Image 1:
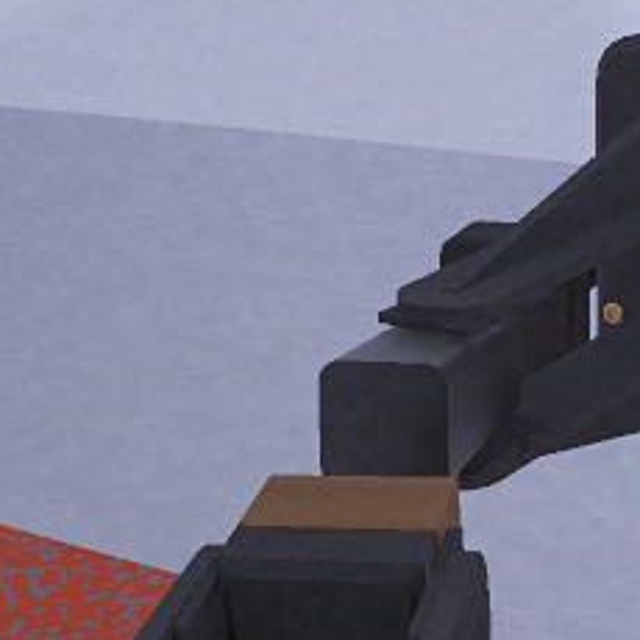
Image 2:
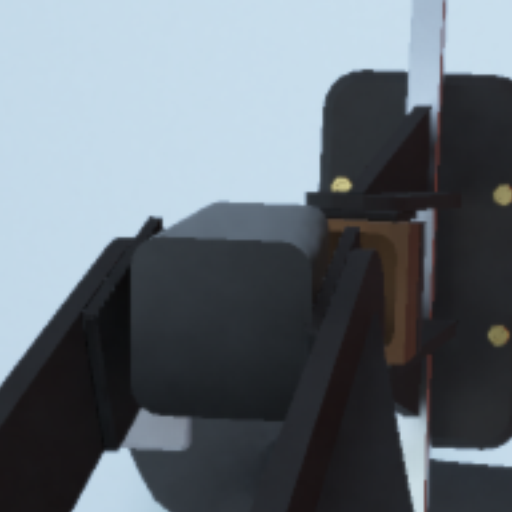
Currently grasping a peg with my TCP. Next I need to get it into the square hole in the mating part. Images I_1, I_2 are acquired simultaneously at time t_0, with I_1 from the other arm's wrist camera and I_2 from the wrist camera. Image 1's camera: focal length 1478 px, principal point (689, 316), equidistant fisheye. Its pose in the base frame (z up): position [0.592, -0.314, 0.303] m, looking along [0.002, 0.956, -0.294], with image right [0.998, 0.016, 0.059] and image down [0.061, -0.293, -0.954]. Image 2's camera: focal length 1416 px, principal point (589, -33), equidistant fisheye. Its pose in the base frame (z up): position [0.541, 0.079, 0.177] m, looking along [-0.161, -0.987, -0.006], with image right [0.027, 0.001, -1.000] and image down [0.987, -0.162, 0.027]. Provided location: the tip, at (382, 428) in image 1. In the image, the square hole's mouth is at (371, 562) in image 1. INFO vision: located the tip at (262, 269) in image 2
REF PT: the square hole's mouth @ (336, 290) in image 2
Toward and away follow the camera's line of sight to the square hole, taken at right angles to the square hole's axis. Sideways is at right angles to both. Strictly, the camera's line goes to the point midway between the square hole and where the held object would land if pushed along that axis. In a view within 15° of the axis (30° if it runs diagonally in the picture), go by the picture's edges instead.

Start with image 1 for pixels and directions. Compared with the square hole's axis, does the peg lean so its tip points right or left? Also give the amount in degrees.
Left, 7 degrees
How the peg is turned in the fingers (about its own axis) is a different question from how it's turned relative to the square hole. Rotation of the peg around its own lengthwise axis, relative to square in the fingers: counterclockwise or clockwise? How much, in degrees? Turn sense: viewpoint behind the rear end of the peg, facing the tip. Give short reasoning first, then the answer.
Across its tip, its midline runs from (381, 361) to (384, 493)
Square in the fingers, that would run from (382, 361) to (384, 493)
So it's rolled about 0°
So: 0 degrees
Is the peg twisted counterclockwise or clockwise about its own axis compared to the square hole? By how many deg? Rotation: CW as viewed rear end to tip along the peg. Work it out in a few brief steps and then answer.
Across its tip, its midline runs from (381, 361) to (384, 493)
Matched to the square hole, that would run from (380, 361) to (385, 493)
So it's rolled about 1° counterclockwise
So: Counterclockwise, 1 degree
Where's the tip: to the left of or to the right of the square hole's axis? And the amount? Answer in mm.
Left, 6.6 mm
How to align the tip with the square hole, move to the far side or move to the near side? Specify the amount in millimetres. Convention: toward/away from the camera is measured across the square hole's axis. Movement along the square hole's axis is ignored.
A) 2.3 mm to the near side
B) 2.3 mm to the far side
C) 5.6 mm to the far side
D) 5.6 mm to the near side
B
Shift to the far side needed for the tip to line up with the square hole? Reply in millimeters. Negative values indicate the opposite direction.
2.3
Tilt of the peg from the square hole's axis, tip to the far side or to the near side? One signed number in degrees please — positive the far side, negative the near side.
-7
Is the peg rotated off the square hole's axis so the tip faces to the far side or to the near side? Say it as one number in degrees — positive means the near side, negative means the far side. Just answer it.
7
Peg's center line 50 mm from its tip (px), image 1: (460, 365)
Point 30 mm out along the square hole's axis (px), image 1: (416, 465)
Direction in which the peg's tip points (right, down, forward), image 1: [-0.07, 0.15, -0.99]
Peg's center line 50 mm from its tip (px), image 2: (227, 320)
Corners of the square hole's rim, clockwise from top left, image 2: (280, 227), (397, 234), (393, 353), (276, 345)
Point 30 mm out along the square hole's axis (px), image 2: (298, 303)
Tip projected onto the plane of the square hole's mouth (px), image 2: (306, 260)
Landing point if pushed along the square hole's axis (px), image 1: (330, 523)
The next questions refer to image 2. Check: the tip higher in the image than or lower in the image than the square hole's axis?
Higher
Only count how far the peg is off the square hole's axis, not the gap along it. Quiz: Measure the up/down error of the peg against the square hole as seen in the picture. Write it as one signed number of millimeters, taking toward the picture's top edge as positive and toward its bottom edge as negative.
+4.9 mm
